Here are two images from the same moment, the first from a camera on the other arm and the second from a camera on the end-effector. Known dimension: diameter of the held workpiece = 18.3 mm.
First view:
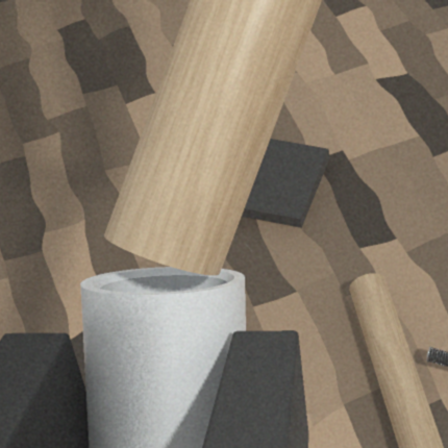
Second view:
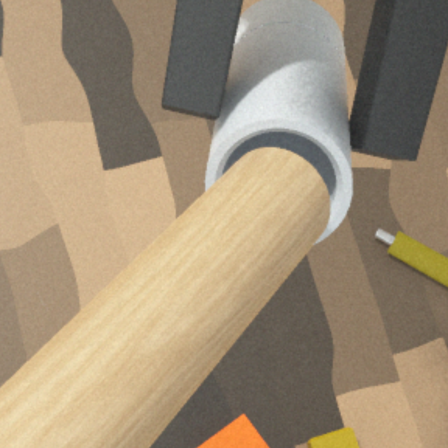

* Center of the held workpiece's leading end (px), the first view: x=163, y=254
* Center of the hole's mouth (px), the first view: x=164, y=279
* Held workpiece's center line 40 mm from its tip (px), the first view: x=252, y=13
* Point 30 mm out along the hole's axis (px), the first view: x=157, y=85
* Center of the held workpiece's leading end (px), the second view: x=278, y=199
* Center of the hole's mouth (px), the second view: x=278, y=187
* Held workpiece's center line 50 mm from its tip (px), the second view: x=132, y=358
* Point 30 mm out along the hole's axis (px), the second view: x=273, y=278
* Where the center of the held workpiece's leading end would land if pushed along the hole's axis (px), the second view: x=279, y=188
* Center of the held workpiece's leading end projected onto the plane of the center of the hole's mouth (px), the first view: x=164, y=279

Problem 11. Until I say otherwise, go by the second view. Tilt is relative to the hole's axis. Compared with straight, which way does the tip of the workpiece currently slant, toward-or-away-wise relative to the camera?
Toward the camera

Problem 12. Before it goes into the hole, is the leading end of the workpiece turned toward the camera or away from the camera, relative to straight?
toward

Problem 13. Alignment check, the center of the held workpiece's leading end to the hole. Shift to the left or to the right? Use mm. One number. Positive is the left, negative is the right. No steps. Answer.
0

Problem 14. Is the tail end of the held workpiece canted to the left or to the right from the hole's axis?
Left

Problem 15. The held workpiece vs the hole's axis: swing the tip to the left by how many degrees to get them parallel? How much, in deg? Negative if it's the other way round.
21

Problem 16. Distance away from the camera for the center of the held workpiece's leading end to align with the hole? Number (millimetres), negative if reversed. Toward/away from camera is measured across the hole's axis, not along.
0

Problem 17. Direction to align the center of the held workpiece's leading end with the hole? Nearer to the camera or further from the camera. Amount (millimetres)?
0 mm
